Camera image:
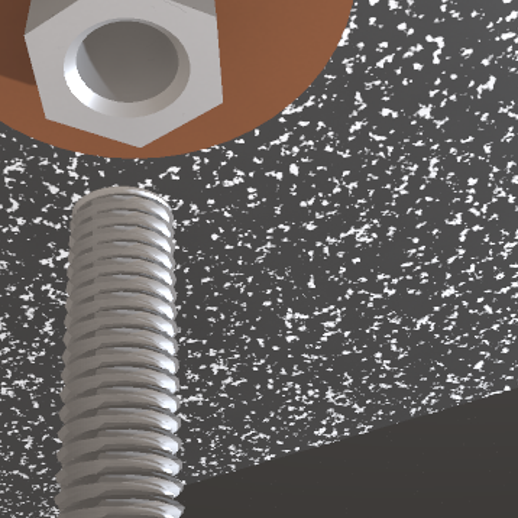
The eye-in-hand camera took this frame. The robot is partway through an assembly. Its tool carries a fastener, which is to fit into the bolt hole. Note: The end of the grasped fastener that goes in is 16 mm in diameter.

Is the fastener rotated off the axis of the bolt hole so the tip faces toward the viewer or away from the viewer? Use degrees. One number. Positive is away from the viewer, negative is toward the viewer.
-9.9

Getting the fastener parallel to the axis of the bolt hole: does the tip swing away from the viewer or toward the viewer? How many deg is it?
9.9° away

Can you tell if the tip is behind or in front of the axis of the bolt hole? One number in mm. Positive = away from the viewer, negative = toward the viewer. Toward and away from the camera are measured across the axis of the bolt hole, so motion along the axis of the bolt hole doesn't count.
13.3

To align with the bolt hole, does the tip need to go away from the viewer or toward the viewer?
Toward

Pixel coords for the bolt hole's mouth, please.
(127, 70)

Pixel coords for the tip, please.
(122, 212)

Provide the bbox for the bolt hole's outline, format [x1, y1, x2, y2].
[75, 27, 178, 109]

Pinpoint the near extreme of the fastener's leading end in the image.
(123, 185)

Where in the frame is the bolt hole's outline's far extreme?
(125, 109)

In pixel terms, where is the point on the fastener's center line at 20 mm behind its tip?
(120, 335)

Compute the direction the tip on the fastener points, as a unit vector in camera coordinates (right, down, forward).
[-0.03, -0.76, 0.65]

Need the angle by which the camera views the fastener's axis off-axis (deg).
57.7

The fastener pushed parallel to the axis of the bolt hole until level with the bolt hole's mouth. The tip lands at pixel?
(124, 131)

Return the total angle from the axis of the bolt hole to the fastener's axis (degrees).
10.0
